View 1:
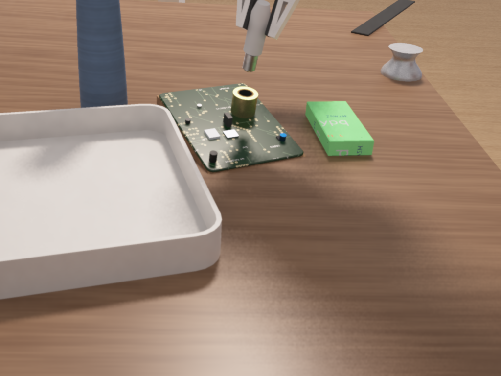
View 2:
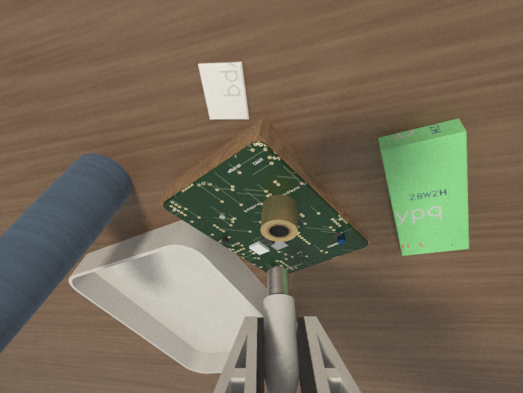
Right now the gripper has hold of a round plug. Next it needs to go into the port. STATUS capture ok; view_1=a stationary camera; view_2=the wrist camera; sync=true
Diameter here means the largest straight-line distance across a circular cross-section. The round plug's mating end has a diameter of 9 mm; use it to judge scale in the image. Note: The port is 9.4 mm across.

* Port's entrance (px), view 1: (245, 93)
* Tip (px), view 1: (248, 69)
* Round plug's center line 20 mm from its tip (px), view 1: (254, 42)
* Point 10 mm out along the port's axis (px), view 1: (247, 80)
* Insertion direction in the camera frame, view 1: [-0.13, 0.77, 0.62]
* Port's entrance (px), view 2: (279, 231)
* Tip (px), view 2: (277, 269)
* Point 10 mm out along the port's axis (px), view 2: (278, 249)
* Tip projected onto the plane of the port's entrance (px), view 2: (279, 233)
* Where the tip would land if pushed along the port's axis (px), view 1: (244, 94)

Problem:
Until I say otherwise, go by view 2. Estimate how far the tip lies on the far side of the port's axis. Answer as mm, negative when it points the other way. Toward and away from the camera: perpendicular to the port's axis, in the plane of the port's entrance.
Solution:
1.7

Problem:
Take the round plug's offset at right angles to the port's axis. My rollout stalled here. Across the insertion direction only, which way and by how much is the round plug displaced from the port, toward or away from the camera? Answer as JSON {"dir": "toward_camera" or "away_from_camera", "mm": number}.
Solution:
{"dir": "away_from_camera", "mm": 1.7}

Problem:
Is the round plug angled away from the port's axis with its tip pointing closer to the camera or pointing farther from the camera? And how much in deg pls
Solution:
0°

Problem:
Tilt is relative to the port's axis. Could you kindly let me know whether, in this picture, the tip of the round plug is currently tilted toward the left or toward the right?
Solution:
The tip is tilted toward the left.

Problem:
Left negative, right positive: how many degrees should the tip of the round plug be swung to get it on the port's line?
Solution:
4°

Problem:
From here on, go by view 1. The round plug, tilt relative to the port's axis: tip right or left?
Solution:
Left
